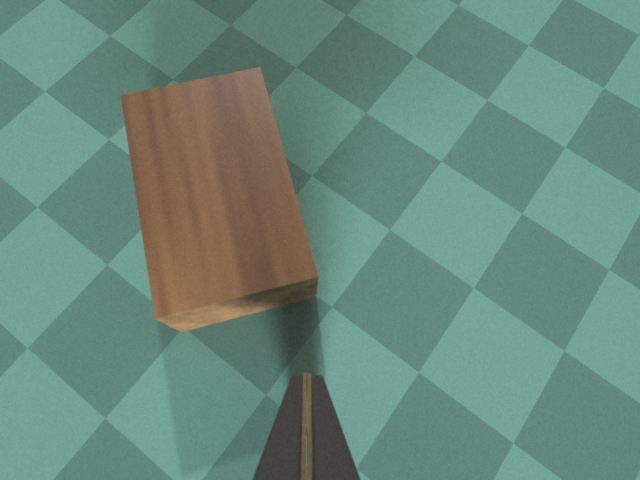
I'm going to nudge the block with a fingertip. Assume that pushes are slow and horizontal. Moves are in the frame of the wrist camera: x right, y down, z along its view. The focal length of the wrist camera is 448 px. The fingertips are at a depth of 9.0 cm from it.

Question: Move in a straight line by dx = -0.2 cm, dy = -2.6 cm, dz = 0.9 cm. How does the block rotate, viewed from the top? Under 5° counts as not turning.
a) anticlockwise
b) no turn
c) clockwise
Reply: a
